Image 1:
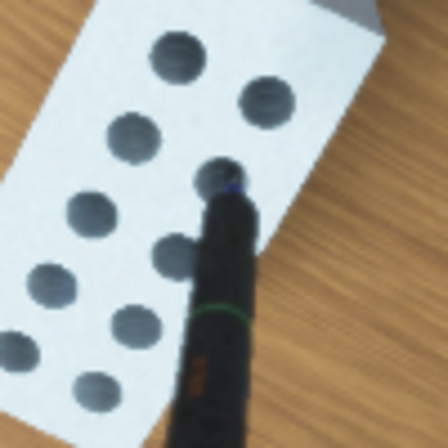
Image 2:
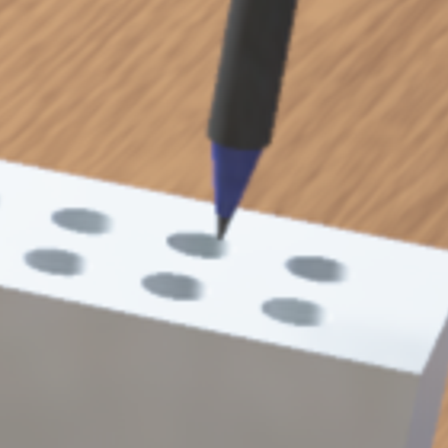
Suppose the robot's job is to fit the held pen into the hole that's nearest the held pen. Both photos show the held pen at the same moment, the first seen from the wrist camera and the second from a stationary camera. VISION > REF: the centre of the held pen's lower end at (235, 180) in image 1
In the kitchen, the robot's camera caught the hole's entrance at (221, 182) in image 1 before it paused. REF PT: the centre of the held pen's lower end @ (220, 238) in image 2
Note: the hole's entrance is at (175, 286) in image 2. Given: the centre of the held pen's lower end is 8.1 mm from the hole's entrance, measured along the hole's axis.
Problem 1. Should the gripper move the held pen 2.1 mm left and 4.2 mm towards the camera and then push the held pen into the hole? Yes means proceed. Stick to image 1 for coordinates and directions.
No. That move goes the wrong way. Shift the held pen 2.1 mm left and 4.2 mm away from the camera. Then push it straight in.
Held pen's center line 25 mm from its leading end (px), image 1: (227, 248)
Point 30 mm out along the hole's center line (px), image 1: (210, 263)
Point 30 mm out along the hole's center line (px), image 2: (213, 74)
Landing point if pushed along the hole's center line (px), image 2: (209, 295)
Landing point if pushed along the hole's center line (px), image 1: (237, 161)
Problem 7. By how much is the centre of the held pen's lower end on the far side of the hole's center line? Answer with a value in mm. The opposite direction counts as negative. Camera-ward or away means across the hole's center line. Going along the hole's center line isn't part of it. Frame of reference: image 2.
-1.1
